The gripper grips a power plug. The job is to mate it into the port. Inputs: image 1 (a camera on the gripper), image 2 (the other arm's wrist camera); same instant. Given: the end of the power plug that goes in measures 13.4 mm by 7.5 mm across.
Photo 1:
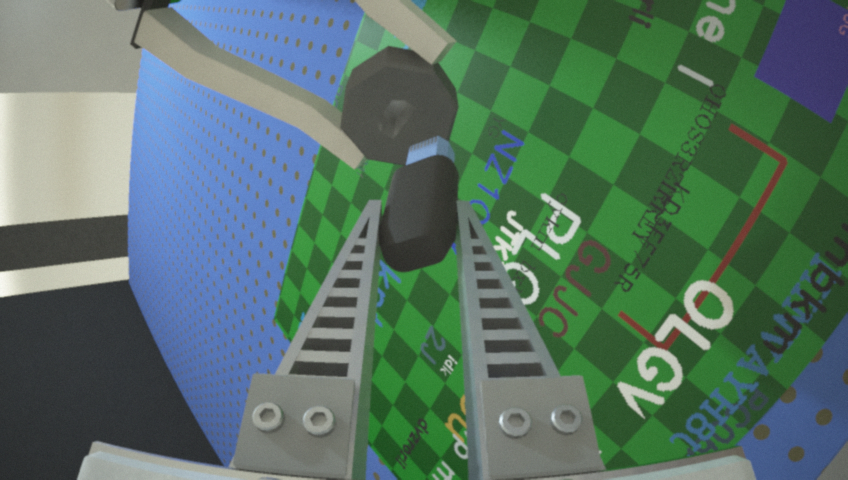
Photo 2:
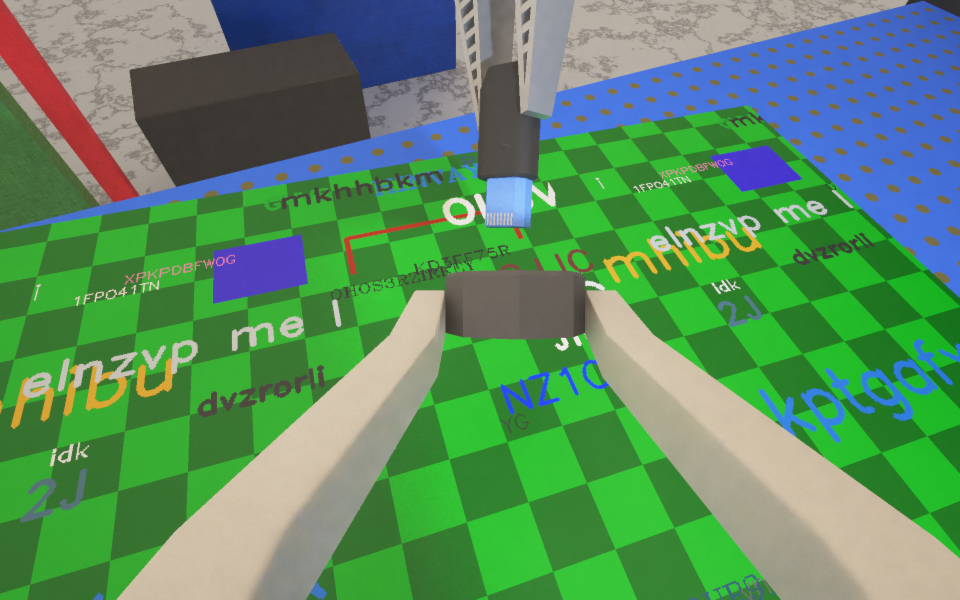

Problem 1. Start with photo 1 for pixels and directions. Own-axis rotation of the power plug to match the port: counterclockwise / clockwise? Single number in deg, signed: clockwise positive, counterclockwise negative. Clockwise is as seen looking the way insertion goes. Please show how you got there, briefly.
Across its tip, its midline runs from (409, 158) to (449, 143)
Matched to the port, that would run from (417, 165) to (442, 135)
So it's rolled about 30° clockwise
Answer: -30
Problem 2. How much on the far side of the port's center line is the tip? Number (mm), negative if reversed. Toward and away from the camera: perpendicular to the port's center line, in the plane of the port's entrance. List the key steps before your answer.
Photo 1: tip at (429, 150), port at (394, 117)
Photo 2: tip at (505, 227), port at (516, 272)
Let g be the gap along the axis, d the offset away from photo 1's camera, and s the offset to the right in photo 1
s ≈ 11.4 mm
In photo 1 it looks 8.7 mm out along the axis: 0.45 g + 0.89 d - 0.07 s = 8.7
In photo 2 it looks 13.8 mm out along the axis: 1.0 g - 0.02 d - 0.03 s = 13.8
Solving: g = 14.2 mm, d = 3.5 mm
Answer: +3.5
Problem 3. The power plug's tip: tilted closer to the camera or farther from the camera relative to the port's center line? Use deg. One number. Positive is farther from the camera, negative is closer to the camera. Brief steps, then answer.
If it were straight, the power plug would be seen about 31° from end-on
It's seen about 30° from end-on
Its back end leans 31 - 30 = 1° closer to the camera, so its tip points farther from the camera
Answer: +1
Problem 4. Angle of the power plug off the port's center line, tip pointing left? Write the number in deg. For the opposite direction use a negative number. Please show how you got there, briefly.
Tip at (429, 150)
30 mm back along its center line: (420, 210)
If it were straight, that would be at (430, 211)
The difference has a component of 10.2 px left
At about 3.98 px/mm, that's 10.2 / 3.98 = 2.6 mm
Its back end leans asin(2.6 / 30) = 5° that way, so its tip points right
Answer: -5
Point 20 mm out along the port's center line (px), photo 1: (390, 148)
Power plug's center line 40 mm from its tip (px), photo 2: (510, 91)
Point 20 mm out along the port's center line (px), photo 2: (517, 201)
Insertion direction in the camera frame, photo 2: [0.00, 1.00, 0.03]
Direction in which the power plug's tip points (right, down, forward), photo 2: [-0.04, 0.99, 0.10]
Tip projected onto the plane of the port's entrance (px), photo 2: (505, 274)
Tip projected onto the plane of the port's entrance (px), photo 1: (428, 128)
